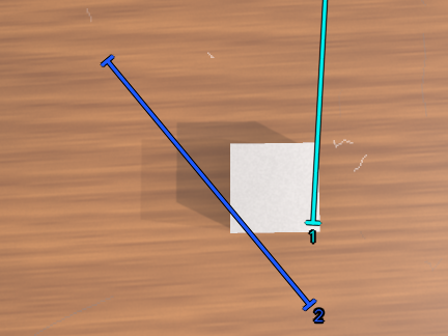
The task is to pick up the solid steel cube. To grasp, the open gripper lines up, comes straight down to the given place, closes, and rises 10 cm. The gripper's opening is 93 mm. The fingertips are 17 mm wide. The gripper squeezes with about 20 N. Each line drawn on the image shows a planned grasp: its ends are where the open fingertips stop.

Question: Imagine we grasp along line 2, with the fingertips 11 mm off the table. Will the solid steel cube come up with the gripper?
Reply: No
